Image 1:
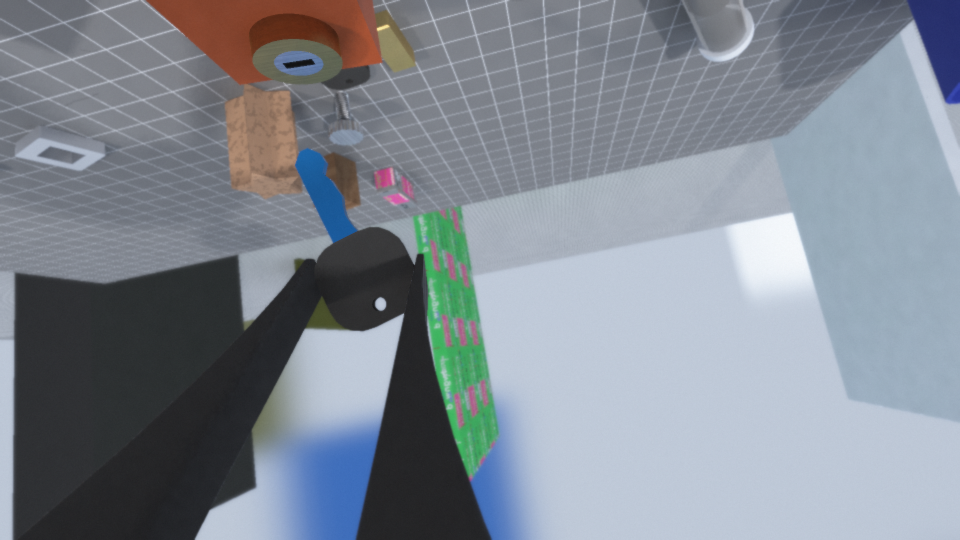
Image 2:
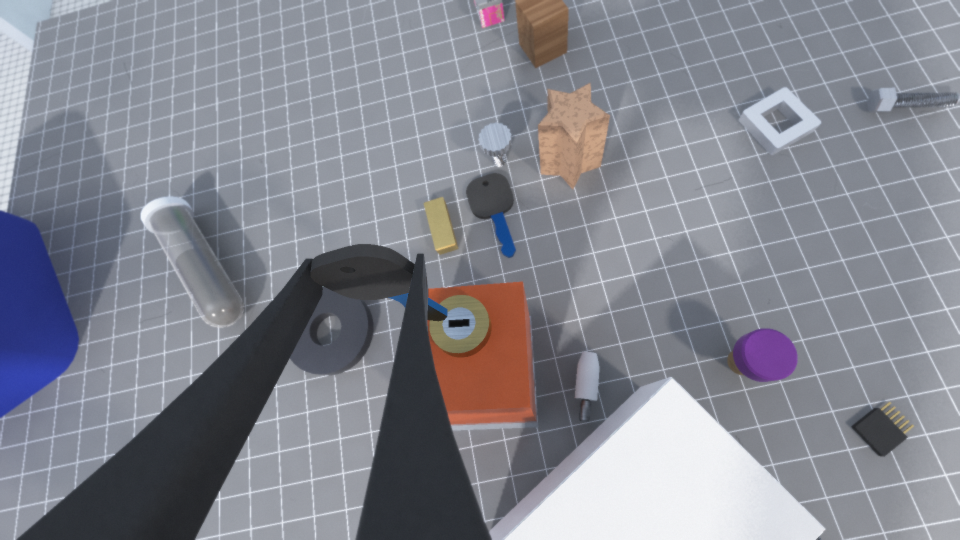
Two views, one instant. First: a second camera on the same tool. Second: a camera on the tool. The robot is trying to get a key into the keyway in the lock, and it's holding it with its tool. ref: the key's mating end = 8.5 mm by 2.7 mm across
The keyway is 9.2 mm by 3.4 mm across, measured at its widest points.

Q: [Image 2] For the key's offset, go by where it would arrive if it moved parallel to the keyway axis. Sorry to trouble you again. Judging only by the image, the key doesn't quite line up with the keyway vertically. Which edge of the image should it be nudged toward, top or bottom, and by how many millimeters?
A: Top, 7 mm

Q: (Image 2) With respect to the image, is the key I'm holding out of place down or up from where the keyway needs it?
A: down

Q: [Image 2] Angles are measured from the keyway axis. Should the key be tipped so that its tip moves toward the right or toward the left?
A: Its tip should move toward the left.

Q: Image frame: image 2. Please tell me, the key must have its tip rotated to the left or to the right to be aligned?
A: To the left.
